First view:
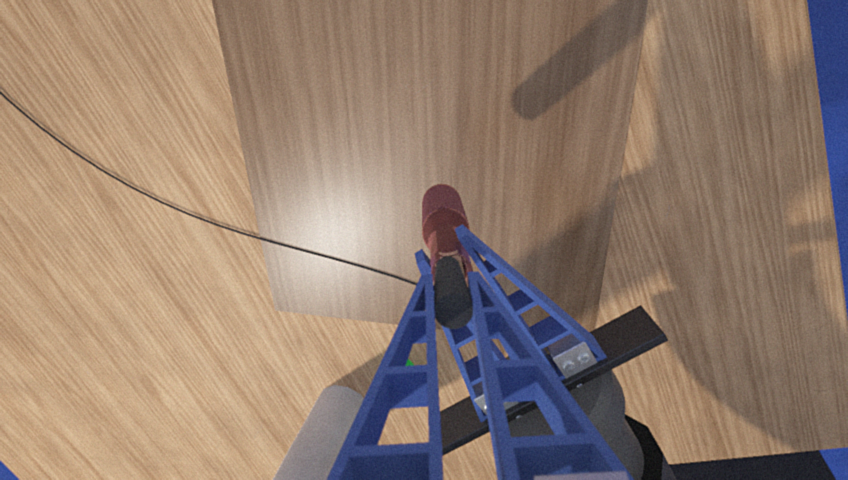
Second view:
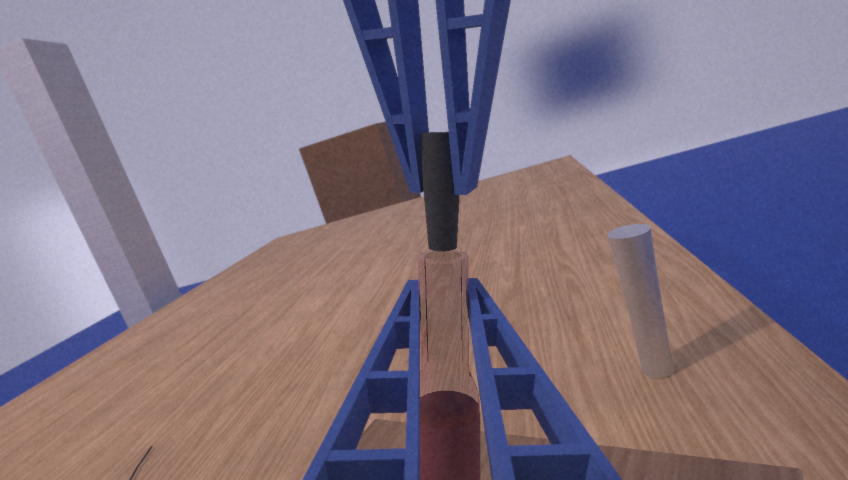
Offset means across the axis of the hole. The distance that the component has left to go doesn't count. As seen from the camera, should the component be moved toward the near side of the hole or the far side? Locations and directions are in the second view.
near
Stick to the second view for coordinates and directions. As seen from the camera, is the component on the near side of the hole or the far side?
far
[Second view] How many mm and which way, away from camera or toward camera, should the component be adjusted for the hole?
3 mm toward the camera.
